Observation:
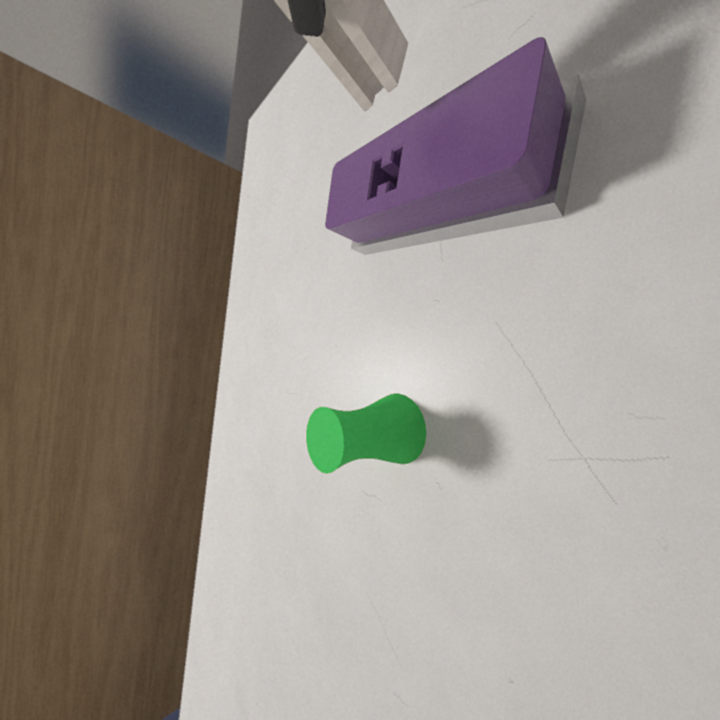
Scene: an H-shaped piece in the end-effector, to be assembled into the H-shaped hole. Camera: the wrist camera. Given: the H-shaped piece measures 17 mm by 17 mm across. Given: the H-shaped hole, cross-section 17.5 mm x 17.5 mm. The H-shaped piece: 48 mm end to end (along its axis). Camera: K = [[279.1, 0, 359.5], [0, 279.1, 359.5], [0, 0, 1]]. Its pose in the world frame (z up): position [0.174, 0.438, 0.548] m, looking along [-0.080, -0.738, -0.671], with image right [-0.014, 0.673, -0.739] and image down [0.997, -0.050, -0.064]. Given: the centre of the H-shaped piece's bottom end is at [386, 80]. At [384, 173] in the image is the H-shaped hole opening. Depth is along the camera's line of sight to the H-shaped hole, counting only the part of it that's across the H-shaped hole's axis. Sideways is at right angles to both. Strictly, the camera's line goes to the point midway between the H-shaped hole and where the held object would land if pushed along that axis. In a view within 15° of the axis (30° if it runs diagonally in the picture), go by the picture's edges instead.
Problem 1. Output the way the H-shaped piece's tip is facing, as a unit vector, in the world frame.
[0.18, -0.04, -0.98]
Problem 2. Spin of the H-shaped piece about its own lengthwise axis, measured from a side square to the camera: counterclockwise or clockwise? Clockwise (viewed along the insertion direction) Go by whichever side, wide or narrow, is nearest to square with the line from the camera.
Clockwise
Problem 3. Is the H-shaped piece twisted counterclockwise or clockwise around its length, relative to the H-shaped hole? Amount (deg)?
Counterclockwise, 4 deg
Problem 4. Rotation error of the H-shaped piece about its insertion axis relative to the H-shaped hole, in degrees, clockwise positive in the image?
-4
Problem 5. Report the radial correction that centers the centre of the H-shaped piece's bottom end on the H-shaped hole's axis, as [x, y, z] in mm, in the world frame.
[18.2, -16.7, 0.0]
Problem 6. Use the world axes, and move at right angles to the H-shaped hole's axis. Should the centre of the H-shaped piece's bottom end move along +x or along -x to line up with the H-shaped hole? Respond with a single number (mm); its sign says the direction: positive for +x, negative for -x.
18.2
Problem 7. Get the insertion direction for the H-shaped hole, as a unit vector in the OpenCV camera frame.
[0.74, 0.06, 0.67]
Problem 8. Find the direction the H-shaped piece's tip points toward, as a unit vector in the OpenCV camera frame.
[0.69, 0.24, 0.68]
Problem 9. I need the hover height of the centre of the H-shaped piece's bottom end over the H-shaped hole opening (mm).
17.1 mm
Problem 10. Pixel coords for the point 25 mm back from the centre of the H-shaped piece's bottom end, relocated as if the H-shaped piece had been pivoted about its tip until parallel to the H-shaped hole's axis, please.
[332, 22]
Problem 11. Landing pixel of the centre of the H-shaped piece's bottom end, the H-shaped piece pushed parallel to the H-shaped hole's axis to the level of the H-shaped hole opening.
[413, 110]
